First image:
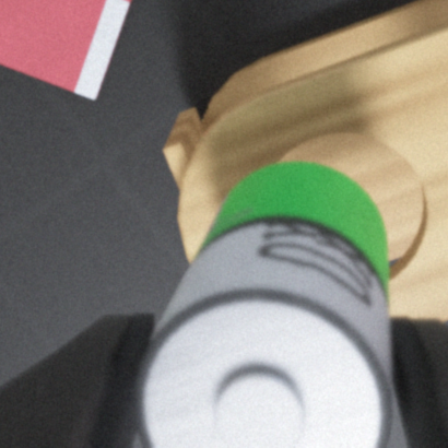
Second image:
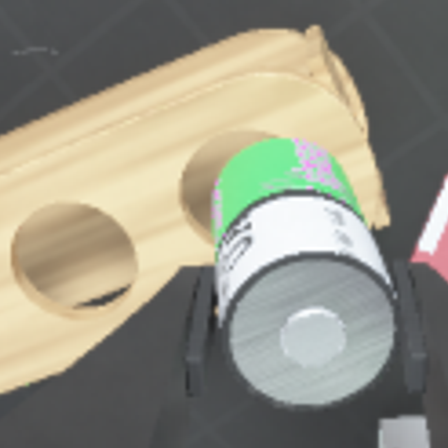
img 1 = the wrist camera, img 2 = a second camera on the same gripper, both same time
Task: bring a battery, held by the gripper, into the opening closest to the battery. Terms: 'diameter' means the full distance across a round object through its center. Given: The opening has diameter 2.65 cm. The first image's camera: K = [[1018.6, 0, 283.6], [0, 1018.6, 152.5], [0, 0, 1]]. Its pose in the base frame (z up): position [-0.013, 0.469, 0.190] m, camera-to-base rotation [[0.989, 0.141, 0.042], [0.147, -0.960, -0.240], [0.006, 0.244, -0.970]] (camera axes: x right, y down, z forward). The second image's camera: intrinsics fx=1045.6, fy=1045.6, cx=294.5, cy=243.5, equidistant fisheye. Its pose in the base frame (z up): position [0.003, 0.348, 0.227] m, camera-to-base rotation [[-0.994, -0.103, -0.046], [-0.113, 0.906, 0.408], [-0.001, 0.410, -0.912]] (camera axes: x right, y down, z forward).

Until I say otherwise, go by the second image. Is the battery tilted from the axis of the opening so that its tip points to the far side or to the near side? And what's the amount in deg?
1 deg to the far side
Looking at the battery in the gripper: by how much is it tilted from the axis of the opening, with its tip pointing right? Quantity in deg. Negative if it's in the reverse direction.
-6
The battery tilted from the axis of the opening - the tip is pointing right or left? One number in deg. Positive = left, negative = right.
+6
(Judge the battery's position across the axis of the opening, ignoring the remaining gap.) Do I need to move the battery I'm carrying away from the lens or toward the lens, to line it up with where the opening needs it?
I need to move it away from the lens.
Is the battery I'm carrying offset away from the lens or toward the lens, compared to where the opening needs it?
It's offset toward the lens.
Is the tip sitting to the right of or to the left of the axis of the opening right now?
Right
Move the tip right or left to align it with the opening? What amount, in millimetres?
6.7 mm left
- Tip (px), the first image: (299,245)
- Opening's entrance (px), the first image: (342,215)
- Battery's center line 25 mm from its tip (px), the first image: (283,312)
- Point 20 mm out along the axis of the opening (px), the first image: (351,260)
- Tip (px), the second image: (282,203)
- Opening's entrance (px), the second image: (247,194)
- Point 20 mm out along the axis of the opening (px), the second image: (242,236)
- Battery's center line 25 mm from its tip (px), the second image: (295,260)
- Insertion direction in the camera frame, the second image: [0.00, -0.41, 0.91]
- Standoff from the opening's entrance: 9.4 mm
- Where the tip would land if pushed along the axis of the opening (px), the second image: (283,185)
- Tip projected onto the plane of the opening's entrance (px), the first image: (298,225)
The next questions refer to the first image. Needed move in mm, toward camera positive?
0.7 mm
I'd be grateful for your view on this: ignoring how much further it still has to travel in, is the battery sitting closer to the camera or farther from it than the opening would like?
farther
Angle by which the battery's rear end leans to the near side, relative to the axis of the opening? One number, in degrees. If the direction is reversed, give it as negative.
+1
